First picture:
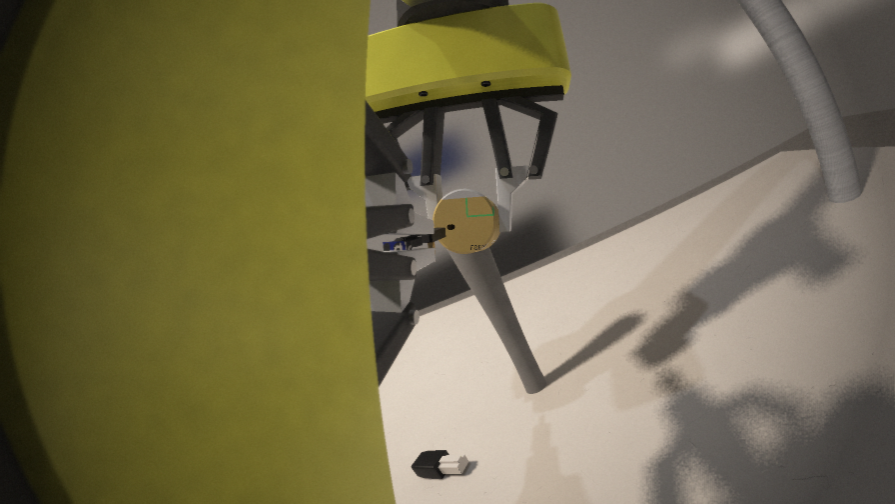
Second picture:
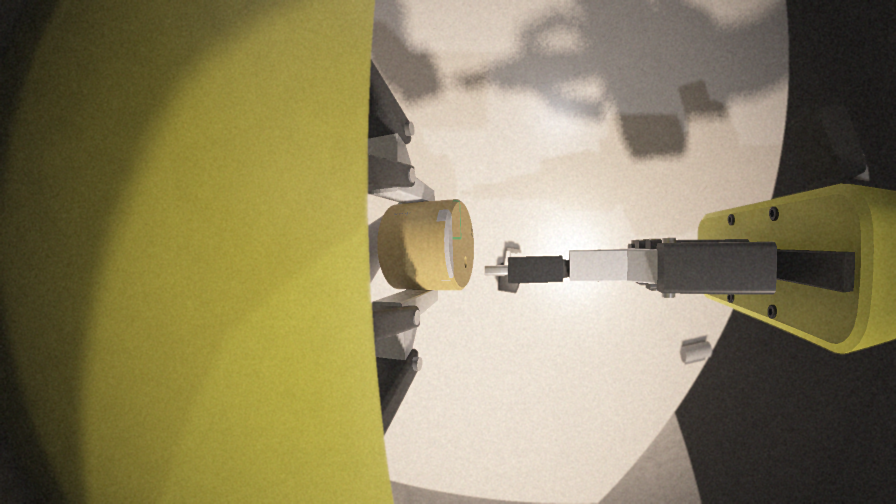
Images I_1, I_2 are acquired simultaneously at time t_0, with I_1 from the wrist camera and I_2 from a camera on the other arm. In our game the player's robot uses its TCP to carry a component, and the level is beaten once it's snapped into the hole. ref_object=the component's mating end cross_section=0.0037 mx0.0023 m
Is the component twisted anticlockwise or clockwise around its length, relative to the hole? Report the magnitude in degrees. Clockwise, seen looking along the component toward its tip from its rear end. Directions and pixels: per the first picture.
Can't tell exactly from this view: somewhere between 7 deg clockwise and 25 deg anticlockwise. I'd look again from closer, or from another side.
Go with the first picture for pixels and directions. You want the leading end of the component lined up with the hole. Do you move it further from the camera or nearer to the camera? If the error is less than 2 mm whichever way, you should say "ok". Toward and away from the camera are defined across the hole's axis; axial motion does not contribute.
Nearer
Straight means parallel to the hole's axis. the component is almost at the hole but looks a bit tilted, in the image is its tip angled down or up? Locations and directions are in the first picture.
its tip is angled up.
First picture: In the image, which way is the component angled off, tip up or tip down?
Tip up
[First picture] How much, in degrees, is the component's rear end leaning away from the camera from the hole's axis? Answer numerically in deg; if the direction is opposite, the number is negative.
-1
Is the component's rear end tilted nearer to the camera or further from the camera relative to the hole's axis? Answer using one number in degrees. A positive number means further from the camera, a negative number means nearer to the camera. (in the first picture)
-1
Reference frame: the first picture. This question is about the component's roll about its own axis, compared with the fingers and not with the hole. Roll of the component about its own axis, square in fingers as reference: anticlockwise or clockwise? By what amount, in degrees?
Hard to tell from this view: probably between 12 deg clockwise and 19 deg anticlockwise. A closer look or another angle would help.
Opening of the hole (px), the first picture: (450, 227)
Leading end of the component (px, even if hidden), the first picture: (440, 230)
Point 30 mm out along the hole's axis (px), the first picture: (431, 225)
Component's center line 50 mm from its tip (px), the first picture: (399, 245)
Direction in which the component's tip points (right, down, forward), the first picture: [0.27, -0.17, 0.95]
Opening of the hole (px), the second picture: (465, 262)
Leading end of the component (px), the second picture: (484, 270)
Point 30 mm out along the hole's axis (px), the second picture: (548, 260)
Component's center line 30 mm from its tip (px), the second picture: (566, 268)
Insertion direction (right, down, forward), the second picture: [-0.94, 0.02, 0.34]
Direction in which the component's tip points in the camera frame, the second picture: [-0.97, 0.03, 0.23]
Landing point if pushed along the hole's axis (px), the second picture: (467, 270)
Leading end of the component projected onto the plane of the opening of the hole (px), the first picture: (444, 230)
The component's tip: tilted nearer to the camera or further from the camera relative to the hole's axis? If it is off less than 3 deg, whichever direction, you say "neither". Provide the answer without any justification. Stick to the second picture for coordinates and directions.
Nearer
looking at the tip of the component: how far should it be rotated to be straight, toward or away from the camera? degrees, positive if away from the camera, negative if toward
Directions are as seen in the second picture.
+7°
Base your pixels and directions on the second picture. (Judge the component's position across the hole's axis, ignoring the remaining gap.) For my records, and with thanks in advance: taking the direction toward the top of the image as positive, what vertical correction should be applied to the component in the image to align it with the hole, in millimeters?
+3 mm
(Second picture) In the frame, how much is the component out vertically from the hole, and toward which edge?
3 mm, toward the bottom edge
